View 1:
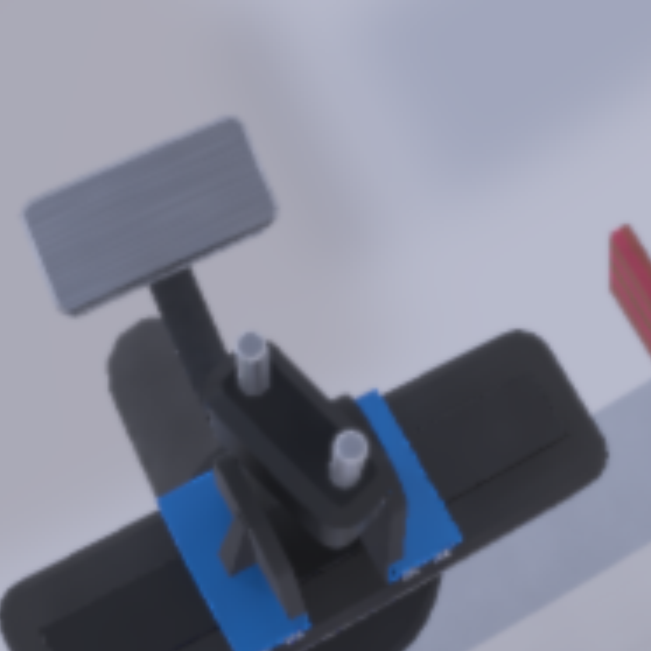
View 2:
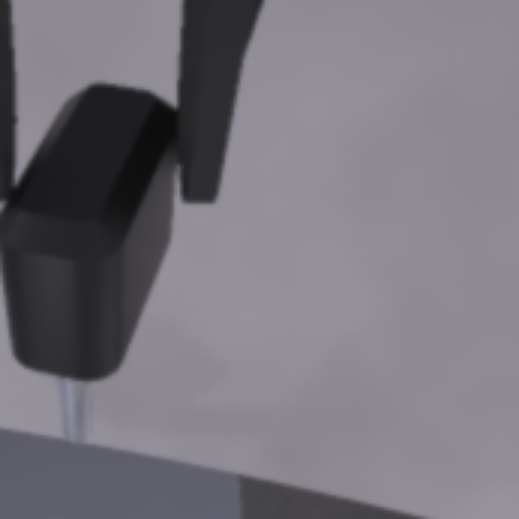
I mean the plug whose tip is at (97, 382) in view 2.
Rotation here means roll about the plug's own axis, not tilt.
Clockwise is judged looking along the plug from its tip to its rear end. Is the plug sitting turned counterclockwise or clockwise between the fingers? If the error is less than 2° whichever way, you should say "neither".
counterclockwise
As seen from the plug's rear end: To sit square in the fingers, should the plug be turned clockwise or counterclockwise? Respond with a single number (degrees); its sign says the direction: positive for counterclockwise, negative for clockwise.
17
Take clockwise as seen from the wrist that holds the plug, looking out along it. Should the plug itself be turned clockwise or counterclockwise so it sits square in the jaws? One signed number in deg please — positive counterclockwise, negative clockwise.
17
